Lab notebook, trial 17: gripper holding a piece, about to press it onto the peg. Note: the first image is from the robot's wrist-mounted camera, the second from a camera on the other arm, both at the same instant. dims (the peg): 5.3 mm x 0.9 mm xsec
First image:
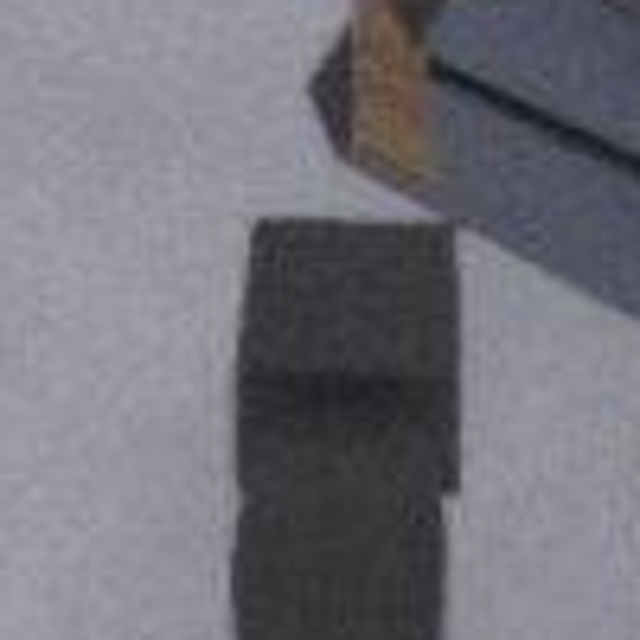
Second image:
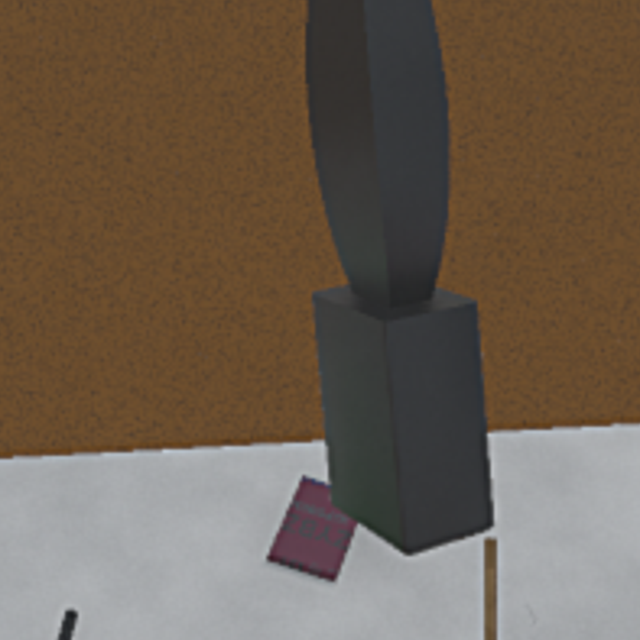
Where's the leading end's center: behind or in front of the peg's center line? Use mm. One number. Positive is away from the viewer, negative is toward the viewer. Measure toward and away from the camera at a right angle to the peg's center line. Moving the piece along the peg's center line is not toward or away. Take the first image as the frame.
5.0
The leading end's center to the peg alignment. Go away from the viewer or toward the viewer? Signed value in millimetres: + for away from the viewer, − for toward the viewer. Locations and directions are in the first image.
-5.0
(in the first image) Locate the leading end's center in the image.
(354, 273)
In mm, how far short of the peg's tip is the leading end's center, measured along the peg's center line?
2.8 mm
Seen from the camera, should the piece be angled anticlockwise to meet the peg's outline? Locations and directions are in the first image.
No
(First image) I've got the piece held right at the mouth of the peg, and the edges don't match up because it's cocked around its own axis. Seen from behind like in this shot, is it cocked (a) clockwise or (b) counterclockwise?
b
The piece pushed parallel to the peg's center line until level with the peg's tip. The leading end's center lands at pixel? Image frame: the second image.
(411, 556)
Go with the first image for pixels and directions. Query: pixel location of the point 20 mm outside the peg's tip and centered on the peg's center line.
(406, 336)
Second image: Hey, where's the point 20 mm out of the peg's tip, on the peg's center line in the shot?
(490, 274)
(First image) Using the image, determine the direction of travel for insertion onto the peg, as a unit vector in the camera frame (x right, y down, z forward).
[0.05, -0.24, 0.97]
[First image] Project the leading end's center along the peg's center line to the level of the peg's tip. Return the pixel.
(354, 251)
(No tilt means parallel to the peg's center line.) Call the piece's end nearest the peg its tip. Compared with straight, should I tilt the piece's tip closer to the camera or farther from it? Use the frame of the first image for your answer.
Farther from the camera.
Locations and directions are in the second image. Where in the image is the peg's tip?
(490, 552)
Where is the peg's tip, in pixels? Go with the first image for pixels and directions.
(396, 169)
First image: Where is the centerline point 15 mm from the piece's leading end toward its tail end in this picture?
(347, 424)
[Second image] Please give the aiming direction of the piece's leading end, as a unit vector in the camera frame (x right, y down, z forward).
[0.08, 0.99, 0.12]
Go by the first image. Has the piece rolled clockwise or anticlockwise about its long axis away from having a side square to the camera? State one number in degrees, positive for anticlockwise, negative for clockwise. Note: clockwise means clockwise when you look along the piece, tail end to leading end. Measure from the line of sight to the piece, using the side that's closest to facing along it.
3
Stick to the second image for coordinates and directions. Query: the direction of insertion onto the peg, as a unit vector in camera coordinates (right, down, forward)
[0.00, 0.99, 0.12]
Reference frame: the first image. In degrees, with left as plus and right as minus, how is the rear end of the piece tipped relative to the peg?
+2°
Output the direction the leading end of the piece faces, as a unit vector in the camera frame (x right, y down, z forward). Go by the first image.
[0.08, -0.30, 0.95]
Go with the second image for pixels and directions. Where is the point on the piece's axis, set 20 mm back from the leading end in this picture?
(387, 237)
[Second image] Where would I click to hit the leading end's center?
(410, 517)
